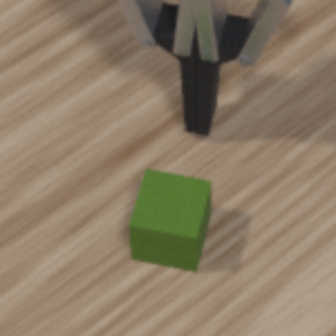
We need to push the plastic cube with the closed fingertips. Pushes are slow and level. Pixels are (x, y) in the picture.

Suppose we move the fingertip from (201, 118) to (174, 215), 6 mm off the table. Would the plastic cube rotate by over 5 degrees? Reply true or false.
false
